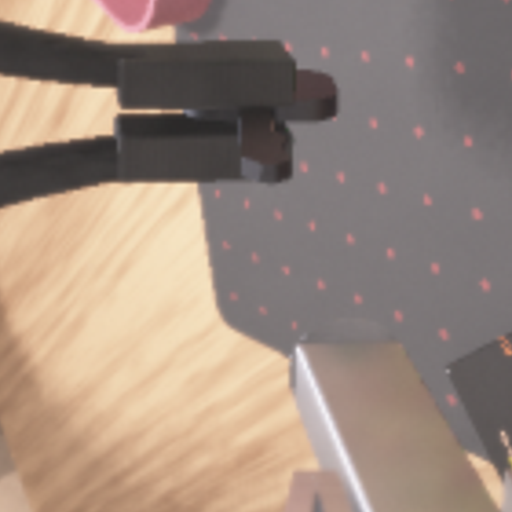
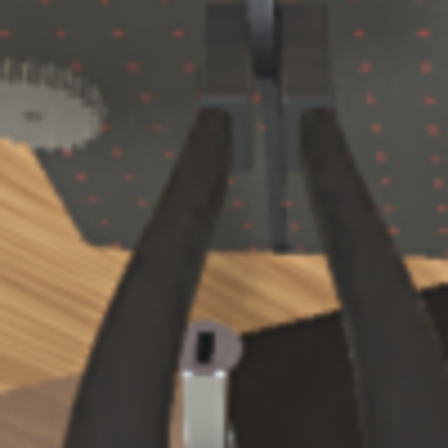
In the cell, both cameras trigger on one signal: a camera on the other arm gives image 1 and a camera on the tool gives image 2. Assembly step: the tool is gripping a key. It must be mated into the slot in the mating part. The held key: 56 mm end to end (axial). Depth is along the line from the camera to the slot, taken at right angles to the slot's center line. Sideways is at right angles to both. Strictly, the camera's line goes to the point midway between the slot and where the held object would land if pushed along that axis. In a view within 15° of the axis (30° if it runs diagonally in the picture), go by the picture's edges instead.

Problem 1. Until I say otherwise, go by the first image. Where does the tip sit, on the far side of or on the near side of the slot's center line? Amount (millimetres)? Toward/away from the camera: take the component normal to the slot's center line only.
near side, 12.9 mm

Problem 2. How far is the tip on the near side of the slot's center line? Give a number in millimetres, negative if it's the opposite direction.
12.9

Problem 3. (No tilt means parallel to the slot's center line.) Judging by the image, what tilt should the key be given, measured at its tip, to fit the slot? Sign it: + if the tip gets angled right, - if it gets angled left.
6°

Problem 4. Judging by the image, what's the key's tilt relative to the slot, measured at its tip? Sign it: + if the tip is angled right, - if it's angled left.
-6°

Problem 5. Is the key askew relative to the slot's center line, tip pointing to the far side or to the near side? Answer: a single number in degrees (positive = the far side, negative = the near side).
-7
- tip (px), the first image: (268,174)
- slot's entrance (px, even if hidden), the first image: (347,372)
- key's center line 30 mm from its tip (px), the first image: (261,114)
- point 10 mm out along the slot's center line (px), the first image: (325,326)
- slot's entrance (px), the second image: (204,348)
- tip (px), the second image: (280,248)
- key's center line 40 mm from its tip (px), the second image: (264,11)
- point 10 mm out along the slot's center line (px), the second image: (203,302)
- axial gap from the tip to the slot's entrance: 24.8 mm
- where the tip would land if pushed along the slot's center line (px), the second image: (279,367)
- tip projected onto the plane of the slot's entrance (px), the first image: (312,259)

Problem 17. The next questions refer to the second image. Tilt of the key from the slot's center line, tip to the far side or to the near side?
near side

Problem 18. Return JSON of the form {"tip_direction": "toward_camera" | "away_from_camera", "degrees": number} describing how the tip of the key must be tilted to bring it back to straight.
{"tip_direction": "away_from_camera", "degrees": 8}
